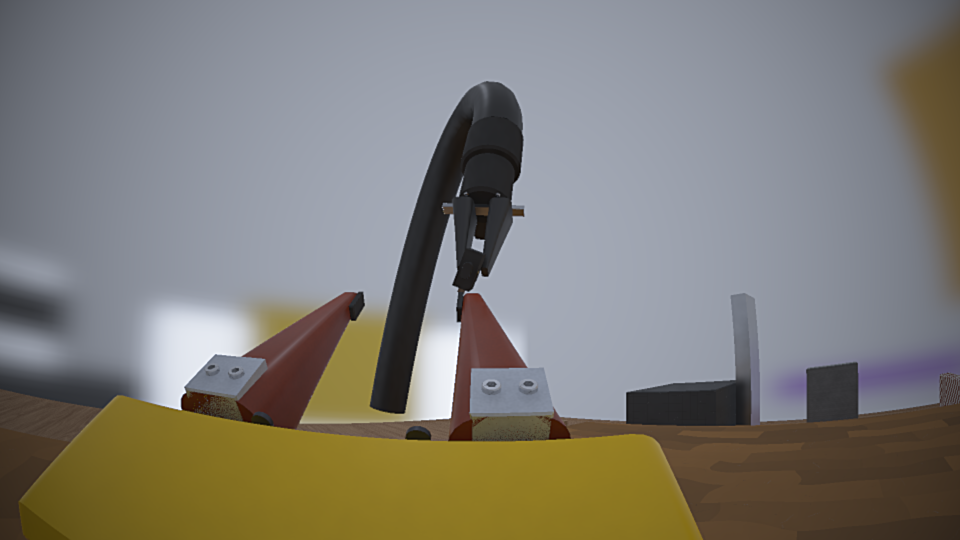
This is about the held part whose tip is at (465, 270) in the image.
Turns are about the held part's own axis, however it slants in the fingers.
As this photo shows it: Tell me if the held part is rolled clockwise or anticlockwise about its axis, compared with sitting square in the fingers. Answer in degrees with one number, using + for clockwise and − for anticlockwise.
19

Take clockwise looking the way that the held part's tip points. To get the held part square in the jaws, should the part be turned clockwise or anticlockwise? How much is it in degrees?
Clockwise, 19°

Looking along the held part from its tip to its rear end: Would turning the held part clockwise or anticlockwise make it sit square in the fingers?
Anticlockwise

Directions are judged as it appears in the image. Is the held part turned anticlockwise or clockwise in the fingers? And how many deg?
Clockwise, 19°
